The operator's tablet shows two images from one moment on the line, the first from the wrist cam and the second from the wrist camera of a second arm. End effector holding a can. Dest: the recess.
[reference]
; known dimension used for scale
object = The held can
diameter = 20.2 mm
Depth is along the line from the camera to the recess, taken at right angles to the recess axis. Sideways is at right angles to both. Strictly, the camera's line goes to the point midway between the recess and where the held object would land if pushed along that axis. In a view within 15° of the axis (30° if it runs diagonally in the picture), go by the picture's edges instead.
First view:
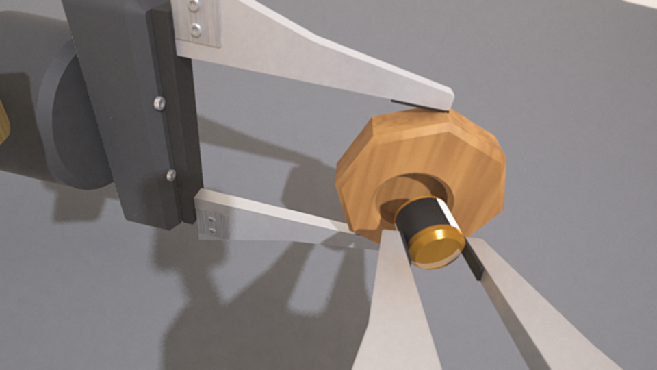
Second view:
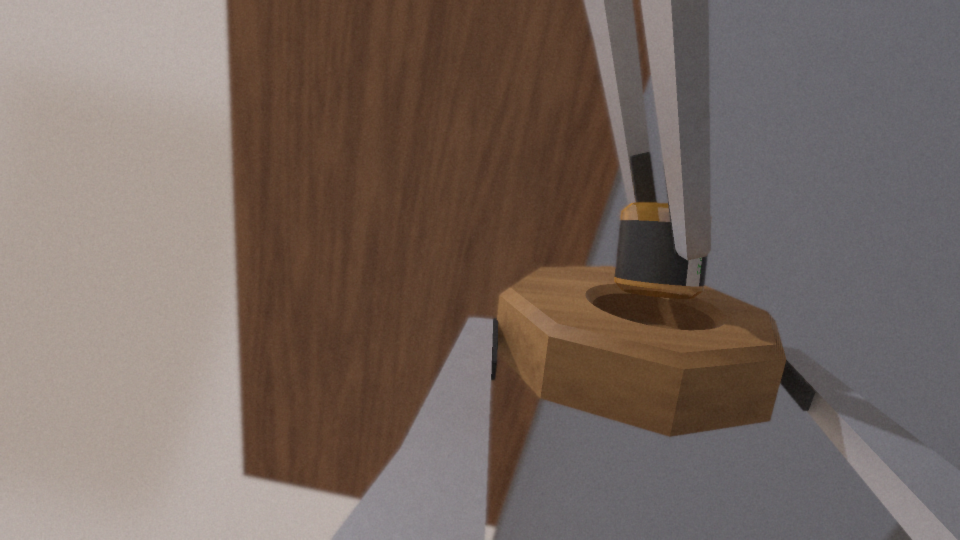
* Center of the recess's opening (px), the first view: [411, 205]
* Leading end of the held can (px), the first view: [418, 211]
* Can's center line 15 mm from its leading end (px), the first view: [432, 241]
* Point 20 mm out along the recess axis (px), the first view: [418, 244]
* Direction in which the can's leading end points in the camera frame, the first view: [-0.13, -0.63, 0.77]
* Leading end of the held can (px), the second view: [657, 293]
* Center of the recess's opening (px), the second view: [653, 304]
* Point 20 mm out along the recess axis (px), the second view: [669, 219]
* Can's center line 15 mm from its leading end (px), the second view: [663, 230]
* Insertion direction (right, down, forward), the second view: [-0.09, 0.96, 0.26]
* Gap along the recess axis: 2 mm
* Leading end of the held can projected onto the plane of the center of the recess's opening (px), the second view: [655, 300]
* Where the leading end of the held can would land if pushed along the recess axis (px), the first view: [417, 208]
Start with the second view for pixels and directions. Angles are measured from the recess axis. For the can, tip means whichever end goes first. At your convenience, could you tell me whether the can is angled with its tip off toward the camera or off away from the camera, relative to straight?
Toward
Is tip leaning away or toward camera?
toward
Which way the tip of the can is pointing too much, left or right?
It points too much to the right.
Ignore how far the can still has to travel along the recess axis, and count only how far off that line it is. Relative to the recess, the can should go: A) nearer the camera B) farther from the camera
A
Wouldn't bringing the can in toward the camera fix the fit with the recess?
Yes
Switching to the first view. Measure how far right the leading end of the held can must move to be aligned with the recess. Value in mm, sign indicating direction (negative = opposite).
-2
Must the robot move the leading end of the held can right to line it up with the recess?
No
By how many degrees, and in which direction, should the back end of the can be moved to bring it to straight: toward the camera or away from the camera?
4°, toward the camera
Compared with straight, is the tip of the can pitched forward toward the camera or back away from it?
The tip is pitched forward toward the camera.
